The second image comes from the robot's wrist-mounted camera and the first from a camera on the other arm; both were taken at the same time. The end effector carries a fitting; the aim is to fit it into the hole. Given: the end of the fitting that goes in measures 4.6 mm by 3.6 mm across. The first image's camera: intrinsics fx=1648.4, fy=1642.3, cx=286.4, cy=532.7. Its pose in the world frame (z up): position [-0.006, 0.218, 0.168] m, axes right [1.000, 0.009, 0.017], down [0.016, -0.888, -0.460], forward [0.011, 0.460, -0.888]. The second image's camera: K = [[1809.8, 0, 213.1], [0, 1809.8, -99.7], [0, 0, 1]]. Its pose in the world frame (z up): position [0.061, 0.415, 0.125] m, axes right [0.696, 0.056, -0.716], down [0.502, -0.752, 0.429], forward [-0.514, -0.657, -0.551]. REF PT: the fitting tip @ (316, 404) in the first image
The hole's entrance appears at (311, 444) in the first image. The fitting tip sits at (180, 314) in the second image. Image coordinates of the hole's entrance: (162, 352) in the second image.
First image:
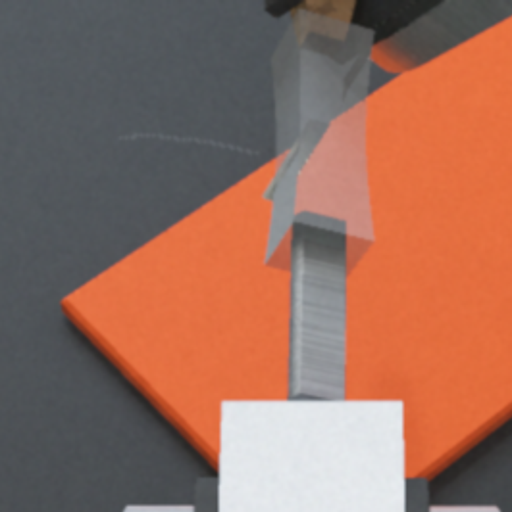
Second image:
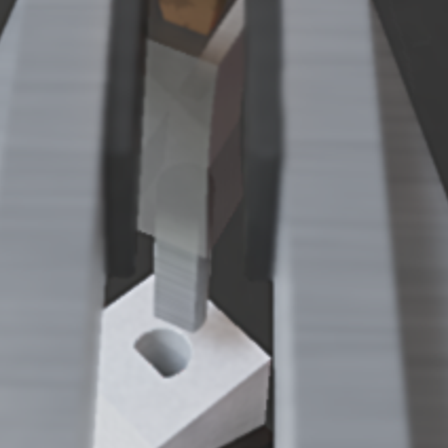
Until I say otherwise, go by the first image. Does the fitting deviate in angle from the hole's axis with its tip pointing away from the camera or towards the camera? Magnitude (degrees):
0°
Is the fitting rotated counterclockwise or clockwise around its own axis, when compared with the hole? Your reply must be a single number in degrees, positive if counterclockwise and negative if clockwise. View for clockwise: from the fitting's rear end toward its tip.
22
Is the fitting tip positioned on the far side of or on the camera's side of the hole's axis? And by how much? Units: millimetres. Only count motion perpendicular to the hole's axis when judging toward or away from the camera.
2 mm to the far side
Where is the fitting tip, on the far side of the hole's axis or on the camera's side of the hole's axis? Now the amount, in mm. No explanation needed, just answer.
2 mm to the far side
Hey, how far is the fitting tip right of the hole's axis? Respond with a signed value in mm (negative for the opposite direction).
0
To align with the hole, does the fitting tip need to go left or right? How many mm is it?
0 mm
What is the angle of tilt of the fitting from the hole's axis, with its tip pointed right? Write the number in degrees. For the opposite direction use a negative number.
-1
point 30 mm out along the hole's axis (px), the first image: (313, 134)
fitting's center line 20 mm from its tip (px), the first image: (319, 199)
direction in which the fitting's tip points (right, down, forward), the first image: [-0.02, 0.90, -0.43]
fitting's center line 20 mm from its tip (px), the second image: (186, 165)
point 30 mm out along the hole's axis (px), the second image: (167, 124)
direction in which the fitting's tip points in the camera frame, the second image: [-0.04, 0.73, 0.68]
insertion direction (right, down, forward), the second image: [-0.03, 0.74, 0.68]
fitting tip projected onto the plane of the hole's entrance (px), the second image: (179, 344)
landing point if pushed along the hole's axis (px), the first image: (316, 454)
